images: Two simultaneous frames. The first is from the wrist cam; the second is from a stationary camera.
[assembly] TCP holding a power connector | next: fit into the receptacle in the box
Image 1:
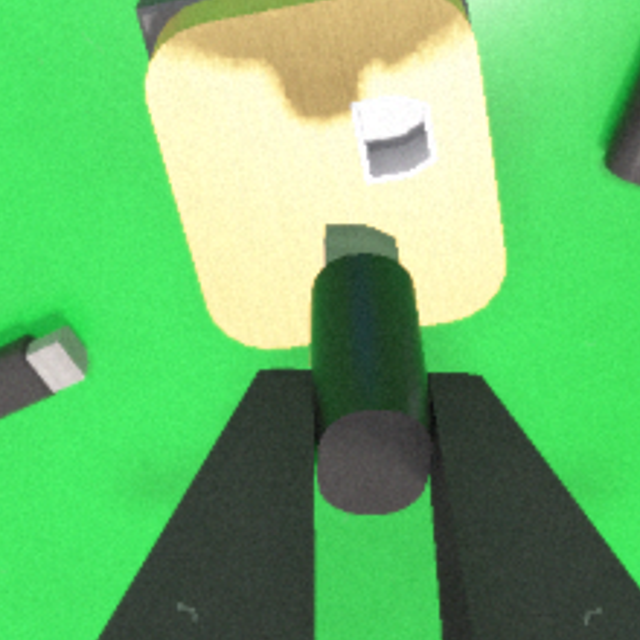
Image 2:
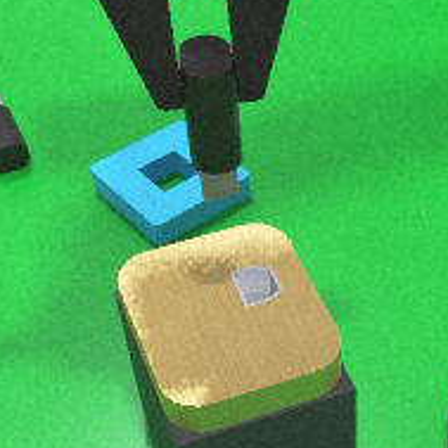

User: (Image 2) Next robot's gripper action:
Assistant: Swing the power connector's rear end 2 deg away from the viewer, pivoting on its tip. Roll it 13 deg anticlockwise, as seen from its rear end. Move the power connector 0.0072 m to the right. Then push it straight in.
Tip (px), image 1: (358, 262)
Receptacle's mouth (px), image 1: (395, 137)
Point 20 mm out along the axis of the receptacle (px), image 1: (404, 199)
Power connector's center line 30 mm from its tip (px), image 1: (370, 415)
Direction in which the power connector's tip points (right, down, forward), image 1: [0.01, -0.64, 0.77]
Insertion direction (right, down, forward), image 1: [0.02, -0.61, 0.79]
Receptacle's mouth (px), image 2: (257, 284)
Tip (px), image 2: (219, 183)
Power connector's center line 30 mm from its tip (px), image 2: (208, 84)
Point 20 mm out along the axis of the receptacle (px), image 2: (252, 230)
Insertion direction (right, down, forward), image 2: [0.00, 0.59, 0.81]
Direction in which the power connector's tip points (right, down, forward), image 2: [-0.02, 0.56, 0.83]
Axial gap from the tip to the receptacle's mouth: 0.0373 m
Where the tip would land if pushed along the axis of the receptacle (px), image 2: (231, 287)
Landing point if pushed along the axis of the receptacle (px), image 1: (349, 136)
